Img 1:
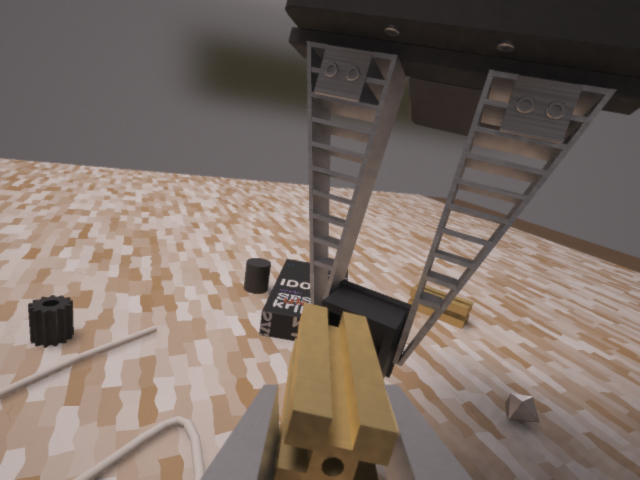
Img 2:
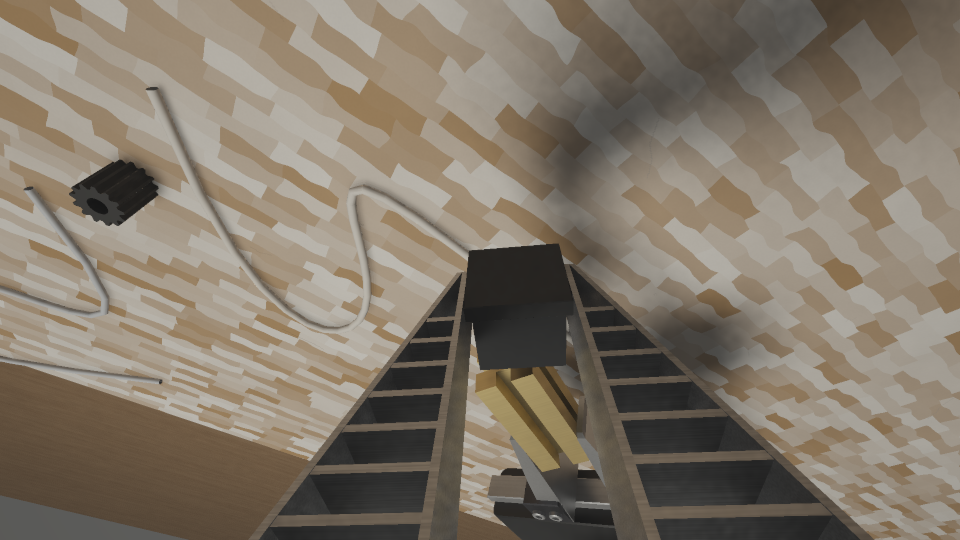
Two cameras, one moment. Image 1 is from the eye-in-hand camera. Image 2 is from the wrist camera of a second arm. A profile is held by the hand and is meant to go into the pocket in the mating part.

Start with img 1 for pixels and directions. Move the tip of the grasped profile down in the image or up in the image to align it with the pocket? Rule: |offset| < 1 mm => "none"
down
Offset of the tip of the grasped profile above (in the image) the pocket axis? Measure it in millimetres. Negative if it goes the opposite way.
5.2
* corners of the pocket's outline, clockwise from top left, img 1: (327, 310), (385, 333), (367, 389), (312, 363)
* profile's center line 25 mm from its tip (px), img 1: (329, 382)
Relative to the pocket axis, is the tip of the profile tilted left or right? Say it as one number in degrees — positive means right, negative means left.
-21
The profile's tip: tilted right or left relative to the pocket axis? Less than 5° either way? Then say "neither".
left
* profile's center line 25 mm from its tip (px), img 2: (534, 401)
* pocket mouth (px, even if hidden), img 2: (520, 337)
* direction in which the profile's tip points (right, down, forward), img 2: [-0.48, -0.73, -0.49]
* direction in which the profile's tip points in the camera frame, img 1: [0.00, -0.21, 0.98]
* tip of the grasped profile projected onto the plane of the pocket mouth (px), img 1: (333, 332)
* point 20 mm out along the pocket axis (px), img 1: (326, 375)
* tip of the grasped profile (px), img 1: (327, 338)
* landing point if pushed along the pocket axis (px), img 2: (501, 346)
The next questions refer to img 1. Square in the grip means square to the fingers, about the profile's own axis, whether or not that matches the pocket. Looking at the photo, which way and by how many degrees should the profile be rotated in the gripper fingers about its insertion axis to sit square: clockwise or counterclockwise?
counterclockwise, 14°
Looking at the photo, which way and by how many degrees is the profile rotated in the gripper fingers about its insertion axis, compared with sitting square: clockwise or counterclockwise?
clockwise, 14°
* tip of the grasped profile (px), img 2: (502, 359)
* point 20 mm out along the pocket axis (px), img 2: (523, 377)
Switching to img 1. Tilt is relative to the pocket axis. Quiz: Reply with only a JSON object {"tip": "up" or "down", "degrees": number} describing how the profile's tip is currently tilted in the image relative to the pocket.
{"tip": "up", "degrees": 6}
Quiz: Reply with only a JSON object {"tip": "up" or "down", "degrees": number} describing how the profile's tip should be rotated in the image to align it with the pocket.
{"tip": "down", "degrees": 6}
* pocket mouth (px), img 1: (347, 349)
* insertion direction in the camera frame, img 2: [-0.11, -0.82, -0.57]
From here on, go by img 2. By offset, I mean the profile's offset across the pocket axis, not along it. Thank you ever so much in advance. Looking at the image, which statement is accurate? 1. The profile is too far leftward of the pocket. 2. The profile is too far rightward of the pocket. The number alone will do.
1
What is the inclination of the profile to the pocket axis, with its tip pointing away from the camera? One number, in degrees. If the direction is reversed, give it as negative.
1
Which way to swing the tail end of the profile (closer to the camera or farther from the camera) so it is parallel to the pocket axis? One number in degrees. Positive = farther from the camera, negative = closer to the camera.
1
